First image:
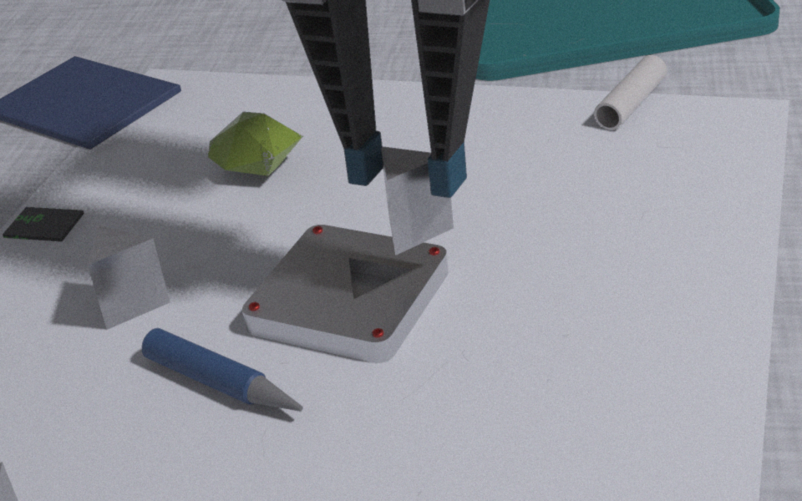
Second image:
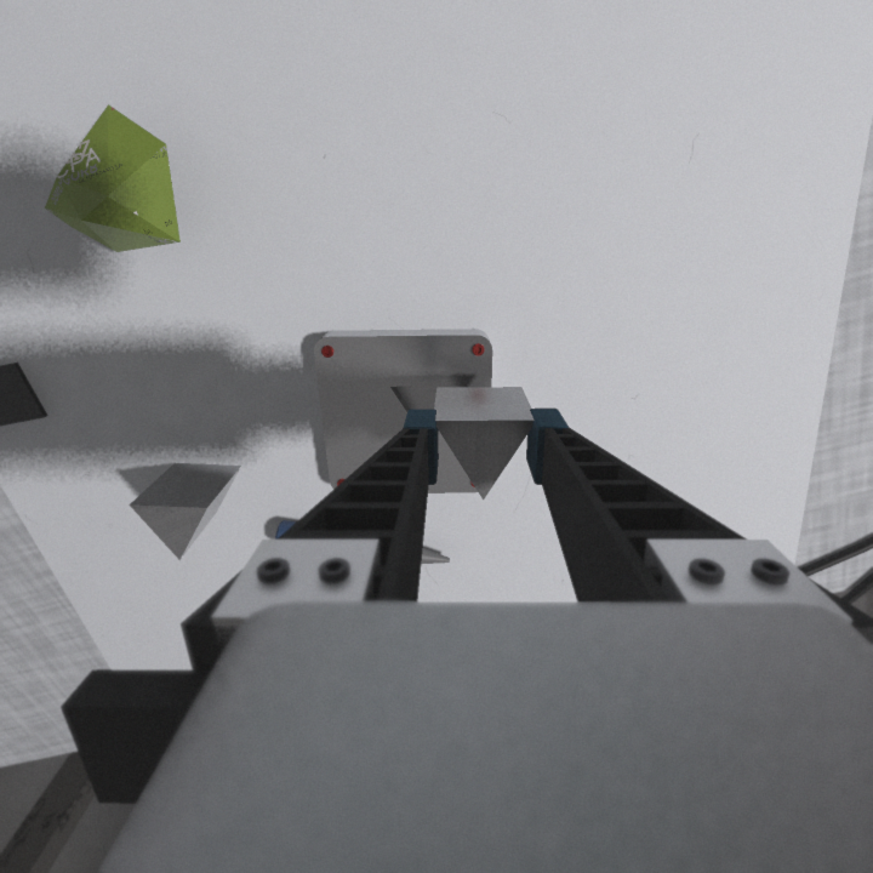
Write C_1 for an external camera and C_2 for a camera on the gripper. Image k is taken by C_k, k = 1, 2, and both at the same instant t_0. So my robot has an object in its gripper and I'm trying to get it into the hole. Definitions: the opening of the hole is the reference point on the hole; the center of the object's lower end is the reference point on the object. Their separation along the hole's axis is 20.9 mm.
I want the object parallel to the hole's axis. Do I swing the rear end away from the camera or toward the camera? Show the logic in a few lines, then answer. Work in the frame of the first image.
If it were straight, the object would be seen about 55° from end-on
It's seen about 59° from end-on
Its rear end leans 59 - 55 = 4° away from the camera, so its leading end points toward the camera
=> toward

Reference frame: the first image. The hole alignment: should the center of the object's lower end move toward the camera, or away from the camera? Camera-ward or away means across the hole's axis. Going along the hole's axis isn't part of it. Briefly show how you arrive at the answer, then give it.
The first image: leading end at (412, 233), hole at (371, 275)
The second image: leading end at (478, 410), hole at (428, 406)
Let g be the gap along the axis, d the offset away from the first image's camera, and s the offset to the right in the first image
s ≈ 19.4 mm
In the first image it looks 14.6 mm out along the axis: 0.81 g + 0.59 d - 0.01 s = 14.6
In the second image it looks -0.2 mm out along the axis: 0.36 g - 0.77 d - 0.53 s = -0.2
Solving: g = 20.7 mm, d = -3.4 mm
=> away
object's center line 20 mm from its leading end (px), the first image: (408, 191)
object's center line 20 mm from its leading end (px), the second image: (481, 430)
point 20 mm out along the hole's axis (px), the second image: (427, 426)
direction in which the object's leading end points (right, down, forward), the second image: [0.02, -0.36, 0.93]
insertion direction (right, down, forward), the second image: [0.00, -0.41, 0.91]
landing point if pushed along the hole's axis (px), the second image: (475, 391)
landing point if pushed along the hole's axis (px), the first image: (417, 274)

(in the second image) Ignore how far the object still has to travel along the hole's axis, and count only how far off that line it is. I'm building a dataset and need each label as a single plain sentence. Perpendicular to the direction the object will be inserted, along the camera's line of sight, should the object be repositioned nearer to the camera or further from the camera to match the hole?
It should be repositioned further from the camera.
